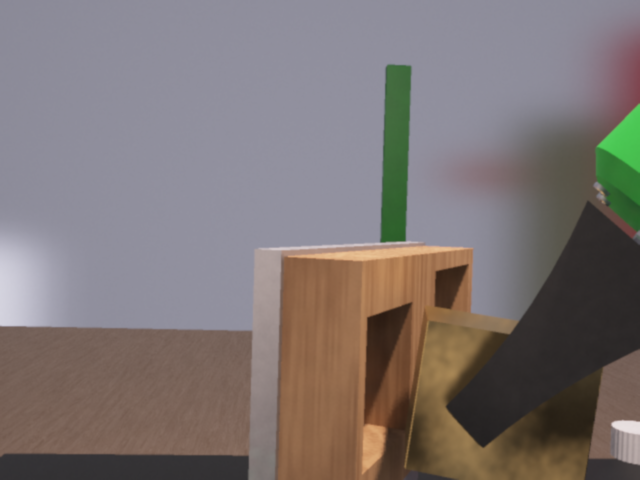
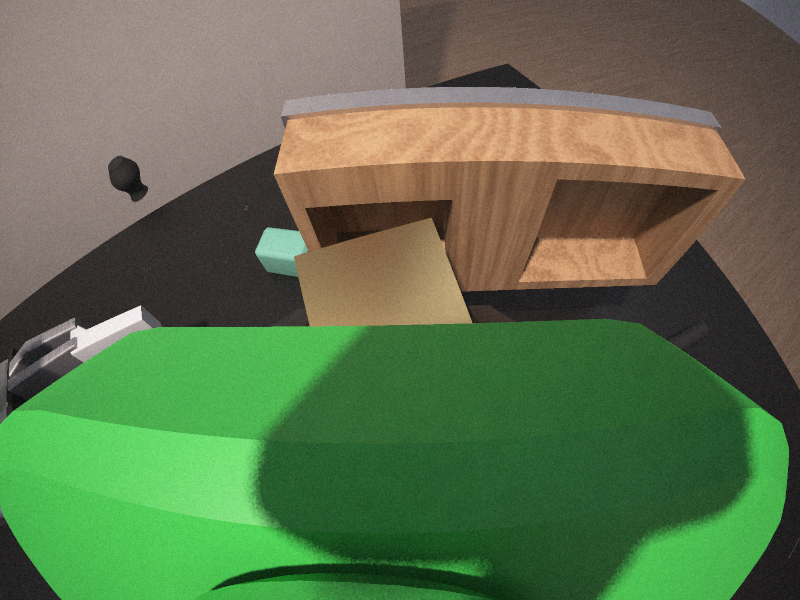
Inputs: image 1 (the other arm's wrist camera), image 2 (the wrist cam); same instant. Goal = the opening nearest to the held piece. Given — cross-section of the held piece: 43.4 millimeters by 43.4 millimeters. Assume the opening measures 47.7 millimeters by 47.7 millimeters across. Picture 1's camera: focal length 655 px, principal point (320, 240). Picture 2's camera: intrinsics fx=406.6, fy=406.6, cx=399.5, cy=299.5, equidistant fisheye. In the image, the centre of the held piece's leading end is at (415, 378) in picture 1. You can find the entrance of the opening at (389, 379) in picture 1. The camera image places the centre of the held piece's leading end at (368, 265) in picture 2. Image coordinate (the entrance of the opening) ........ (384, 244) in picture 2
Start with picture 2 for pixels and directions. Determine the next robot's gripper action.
Swing the held piece's back end 17 degrees left and 5 degrees to the near side, pivoting on its leading end. Twist it 2 degrees counterclockwise, as seen from its back end. Move the held piece 5.6 mm right and 2.1 mm to the far side. Then slide it straight in.

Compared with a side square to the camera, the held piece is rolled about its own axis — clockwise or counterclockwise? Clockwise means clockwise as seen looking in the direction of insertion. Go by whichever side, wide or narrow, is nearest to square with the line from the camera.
Clockwise
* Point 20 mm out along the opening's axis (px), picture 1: (449, 387)
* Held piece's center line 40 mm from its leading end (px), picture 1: (543, 402)
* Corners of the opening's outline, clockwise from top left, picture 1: (367, 317), (412, 301), (408, 430), (362, 474)
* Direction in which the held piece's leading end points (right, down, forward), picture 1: [-0.98, -0.15, 0.14]
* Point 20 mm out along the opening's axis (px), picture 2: (384, 293)
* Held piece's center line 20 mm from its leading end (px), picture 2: (384, 317)
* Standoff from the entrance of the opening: 10.3 mm
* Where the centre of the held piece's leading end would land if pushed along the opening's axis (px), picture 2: (369, 240)
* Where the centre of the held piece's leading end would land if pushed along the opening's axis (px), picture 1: (384, 374)
